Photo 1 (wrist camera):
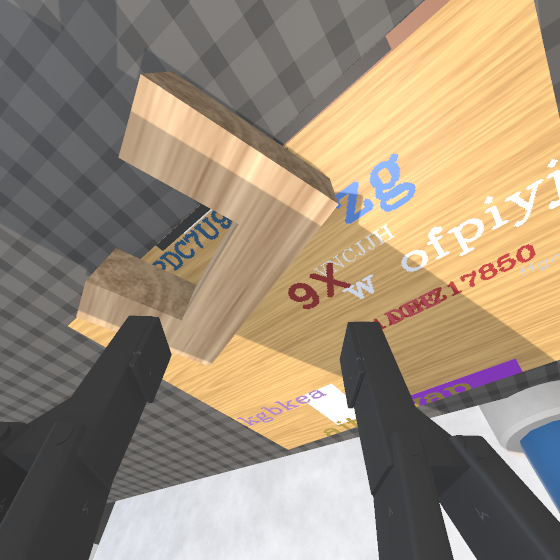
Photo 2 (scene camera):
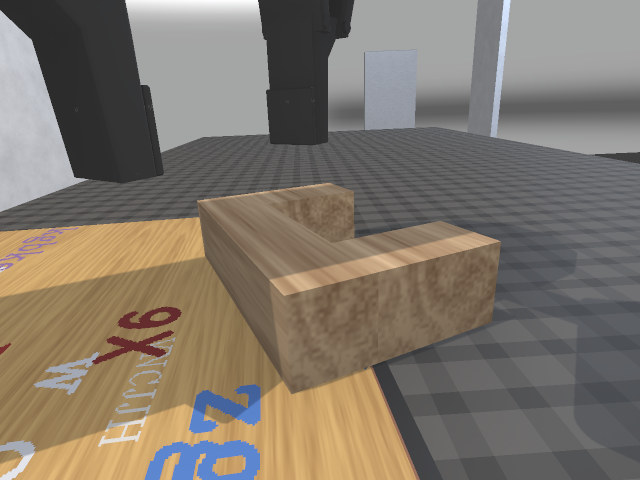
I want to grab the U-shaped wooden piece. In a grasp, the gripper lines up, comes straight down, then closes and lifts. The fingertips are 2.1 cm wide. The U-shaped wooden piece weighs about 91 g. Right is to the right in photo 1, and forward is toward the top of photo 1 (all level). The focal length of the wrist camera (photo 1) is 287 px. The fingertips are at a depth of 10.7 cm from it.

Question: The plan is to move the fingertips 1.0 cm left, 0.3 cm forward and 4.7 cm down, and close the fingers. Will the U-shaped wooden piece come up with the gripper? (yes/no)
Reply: yes

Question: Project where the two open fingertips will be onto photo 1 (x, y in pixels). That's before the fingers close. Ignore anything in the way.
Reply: [177, 259] and [309, 262]

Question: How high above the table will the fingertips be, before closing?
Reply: 0.8 cm

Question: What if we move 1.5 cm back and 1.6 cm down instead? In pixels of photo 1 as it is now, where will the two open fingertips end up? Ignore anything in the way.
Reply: [186, 331] and [333, 334]

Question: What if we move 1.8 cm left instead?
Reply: [119, 335] and [295, 340]

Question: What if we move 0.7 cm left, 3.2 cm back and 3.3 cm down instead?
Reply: [188, 329] and [312, 332]

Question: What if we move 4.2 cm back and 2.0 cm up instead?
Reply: [174, 442] and [336, 447]

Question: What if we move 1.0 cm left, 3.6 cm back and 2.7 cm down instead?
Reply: [181, 342] and [307, 345]

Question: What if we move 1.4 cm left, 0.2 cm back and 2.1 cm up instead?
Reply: [103, 390] and [309, 396]

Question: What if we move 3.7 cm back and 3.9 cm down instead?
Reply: [205, 327] and [323, 330]

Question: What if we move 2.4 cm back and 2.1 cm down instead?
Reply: [192, 336] and [330, 340]
